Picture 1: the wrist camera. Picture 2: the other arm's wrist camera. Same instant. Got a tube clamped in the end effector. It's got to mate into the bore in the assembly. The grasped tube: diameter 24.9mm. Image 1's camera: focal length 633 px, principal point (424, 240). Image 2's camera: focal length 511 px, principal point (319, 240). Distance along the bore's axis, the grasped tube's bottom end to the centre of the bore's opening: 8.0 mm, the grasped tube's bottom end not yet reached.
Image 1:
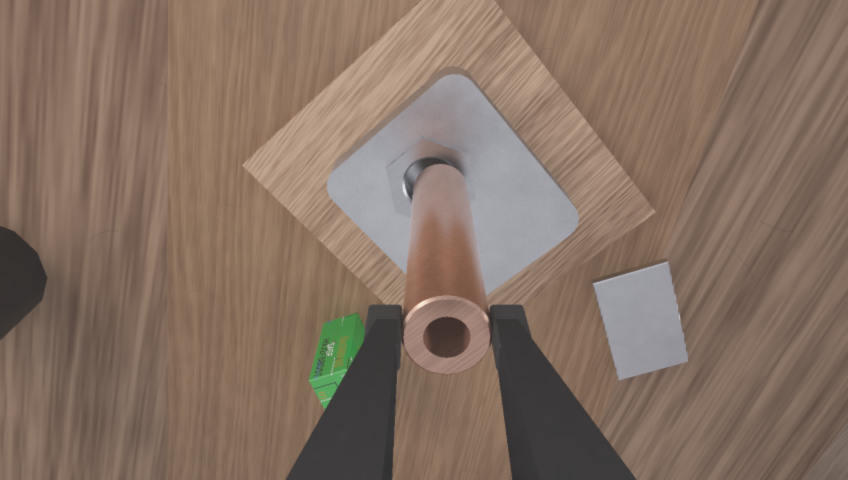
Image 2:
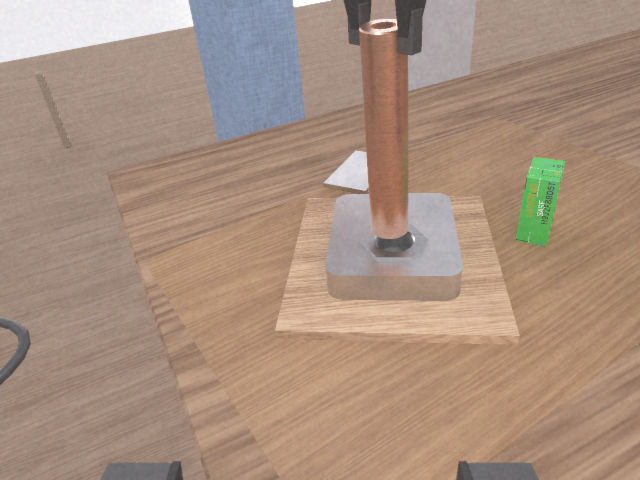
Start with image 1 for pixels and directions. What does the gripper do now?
Swing the tube's rear end 3 degrees away from the camera, pivoting on its tip. Move the tube 4.0 mm left. Then guide it straight in.
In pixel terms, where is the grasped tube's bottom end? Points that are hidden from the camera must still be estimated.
(440, 190)
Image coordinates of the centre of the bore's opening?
(431, 184)
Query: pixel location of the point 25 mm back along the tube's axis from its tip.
(441, 208)
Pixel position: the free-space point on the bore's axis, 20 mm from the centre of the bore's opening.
(431, 199)
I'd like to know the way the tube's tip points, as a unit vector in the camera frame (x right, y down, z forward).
[0.01, -0.38, 0.92]
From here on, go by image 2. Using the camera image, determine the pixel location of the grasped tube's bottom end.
(389, 227)
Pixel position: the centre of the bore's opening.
(394, 239)
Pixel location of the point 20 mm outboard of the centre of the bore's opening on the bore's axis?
(394, 214)
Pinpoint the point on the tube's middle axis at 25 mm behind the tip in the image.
(388, 195)
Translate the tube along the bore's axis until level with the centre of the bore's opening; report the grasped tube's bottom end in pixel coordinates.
(389, 237)
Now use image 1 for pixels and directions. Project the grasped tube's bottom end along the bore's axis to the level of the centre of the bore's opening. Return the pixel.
(439, 184)
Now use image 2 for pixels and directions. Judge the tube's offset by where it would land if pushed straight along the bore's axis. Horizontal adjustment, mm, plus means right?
3.0 mm
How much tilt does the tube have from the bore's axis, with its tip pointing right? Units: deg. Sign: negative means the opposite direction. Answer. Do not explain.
+1
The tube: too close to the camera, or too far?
Too far
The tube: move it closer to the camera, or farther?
Closer
